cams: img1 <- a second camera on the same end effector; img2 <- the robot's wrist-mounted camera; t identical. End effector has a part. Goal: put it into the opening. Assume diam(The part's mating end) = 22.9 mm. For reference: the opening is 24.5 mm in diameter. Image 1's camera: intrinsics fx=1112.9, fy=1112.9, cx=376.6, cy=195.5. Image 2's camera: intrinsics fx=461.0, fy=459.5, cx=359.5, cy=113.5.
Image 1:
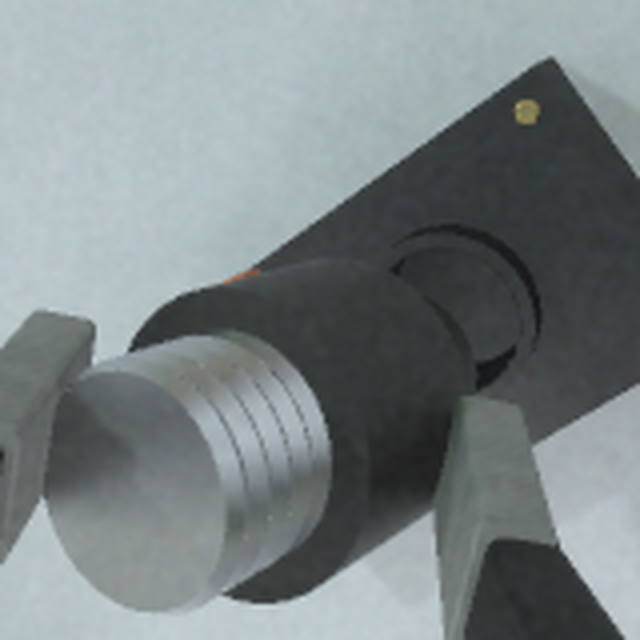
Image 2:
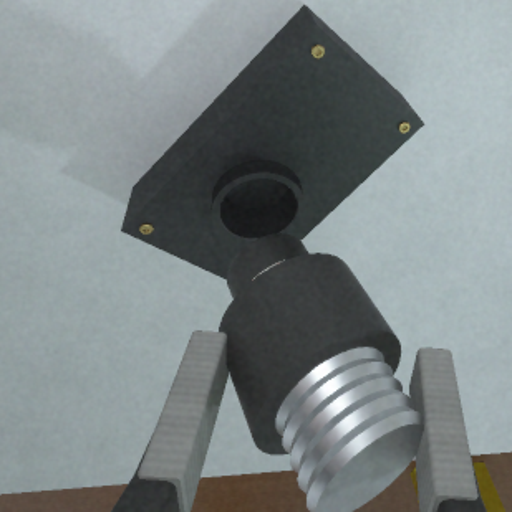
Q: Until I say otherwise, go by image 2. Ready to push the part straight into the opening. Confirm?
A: Not yet. Tilt the part's rear end 16° left and 2° closer to the camera, pivoting on its leading end. Then push it straight in.
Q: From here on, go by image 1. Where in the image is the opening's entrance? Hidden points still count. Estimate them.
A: [443, 322]
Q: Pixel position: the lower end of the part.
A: [407, 368]
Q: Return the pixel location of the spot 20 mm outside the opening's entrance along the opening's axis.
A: [415, 360]
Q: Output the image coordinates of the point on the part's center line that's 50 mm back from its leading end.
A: [175, 471]
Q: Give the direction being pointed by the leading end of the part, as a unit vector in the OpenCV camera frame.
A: [0.51, -0.08, 0.86]
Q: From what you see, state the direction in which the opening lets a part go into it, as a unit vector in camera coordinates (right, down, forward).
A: [0.26, -0.17, 0.95]
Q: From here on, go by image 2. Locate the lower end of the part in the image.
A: [266, 264]
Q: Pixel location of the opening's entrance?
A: [259, 210]
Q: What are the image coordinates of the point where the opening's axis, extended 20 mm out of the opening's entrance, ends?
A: [264, 255]
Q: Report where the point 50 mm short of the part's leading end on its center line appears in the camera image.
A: [355, 435]
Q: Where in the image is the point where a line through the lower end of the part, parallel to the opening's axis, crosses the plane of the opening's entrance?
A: [260, 210]
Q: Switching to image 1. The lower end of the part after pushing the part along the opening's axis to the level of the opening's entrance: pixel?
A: [442, 322]
